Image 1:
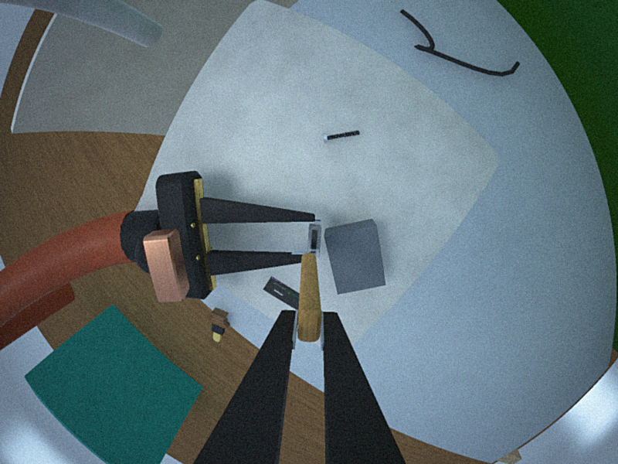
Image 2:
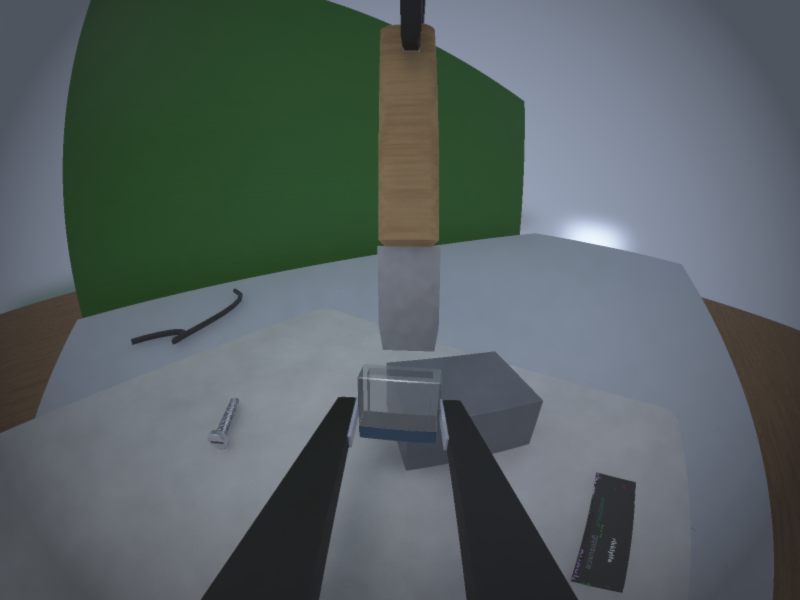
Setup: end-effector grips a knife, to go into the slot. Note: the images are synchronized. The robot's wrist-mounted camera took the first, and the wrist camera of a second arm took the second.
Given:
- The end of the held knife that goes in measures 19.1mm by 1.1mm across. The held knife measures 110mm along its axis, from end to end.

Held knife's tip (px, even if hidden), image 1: x=308, y=249
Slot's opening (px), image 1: x=314, y=242
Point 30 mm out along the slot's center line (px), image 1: x=313, y=254
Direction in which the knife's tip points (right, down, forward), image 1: [-0.01, -0.25, 0.97]
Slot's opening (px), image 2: x=400, y=373
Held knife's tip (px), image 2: x=408, y=350
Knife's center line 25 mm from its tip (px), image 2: x=408, y=274
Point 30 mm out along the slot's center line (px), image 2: x=403, y=290
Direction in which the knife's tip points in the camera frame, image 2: [0.00, 0.98, 0.21]
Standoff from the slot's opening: 11.1 mm
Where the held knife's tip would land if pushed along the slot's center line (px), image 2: x=407, y=380
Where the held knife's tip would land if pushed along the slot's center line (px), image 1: x=308, y=244
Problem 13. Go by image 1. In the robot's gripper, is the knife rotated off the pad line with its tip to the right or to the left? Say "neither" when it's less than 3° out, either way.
neither
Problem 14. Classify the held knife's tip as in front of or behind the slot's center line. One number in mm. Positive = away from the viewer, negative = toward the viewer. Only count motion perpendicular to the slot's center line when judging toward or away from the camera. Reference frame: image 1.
2.7
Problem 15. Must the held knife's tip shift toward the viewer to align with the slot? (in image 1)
Yes
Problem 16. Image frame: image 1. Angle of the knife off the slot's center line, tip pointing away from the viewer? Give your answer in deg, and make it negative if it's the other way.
2
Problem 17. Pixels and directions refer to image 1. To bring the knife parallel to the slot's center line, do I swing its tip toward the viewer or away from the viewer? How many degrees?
Toward, 2°
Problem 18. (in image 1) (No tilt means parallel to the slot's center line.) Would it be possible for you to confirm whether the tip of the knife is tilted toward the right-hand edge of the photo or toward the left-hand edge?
It is tilted toward the left-hand edge.
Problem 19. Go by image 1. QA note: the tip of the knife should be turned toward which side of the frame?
Right
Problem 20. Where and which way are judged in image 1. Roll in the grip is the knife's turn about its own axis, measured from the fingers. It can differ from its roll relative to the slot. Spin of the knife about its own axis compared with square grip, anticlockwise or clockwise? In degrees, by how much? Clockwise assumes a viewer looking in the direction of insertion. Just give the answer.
Clockwise, 2°
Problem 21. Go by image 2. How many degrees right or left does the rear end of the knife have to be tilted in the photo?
2° right.
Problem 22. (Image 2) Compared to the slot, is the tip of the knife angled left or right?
Right.
